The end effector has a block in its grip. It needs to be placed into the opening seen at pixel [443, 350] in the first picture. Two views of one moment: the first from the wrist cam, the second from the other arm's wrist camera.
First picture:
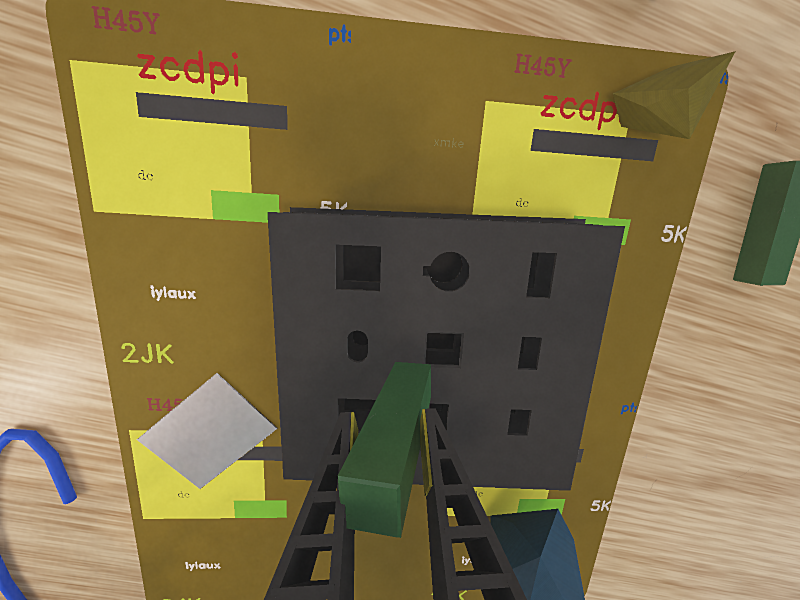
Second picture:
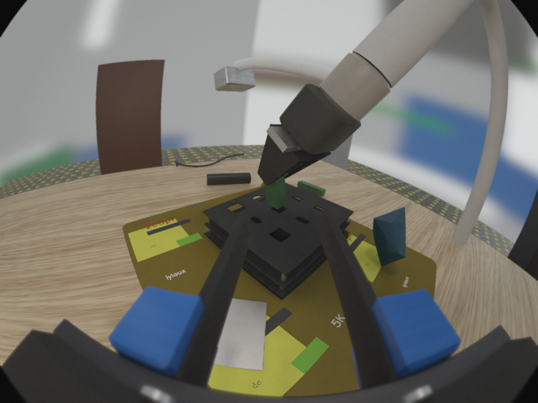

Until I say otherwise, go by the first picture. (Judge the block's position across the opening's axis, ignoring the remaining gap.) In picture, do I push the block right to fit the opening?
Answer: Yes
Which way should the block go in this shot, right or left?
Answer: It should go right.
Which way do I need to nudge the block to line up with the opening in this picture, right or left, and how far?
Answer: Right, 15 mm
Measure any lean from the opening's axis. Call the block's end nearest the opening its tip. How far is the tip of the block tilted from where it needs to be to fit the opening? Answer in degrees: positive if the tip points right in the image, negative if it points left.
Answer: +10.8°
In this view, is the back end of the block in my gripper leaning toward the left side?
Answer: Yes
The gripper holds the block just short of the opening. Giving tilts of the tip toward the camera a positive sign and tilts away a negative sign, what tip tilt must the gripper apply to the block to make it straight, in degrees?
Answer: +2.6°
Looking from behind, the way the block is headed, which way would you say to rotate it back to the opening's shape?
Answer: Clockwise.
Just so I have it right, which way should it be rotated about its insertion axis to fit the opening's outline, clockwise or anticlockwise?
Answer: Clockwise
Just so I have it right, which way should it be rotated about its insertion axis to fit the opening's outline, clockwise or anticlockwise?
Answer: Clockwise
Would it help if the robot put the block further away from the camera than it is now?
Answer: No
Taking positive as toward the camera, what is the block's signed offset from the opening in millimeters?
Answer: -4 mm
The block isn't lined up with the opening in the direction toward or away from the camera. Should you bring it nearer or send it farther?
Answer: Nearer
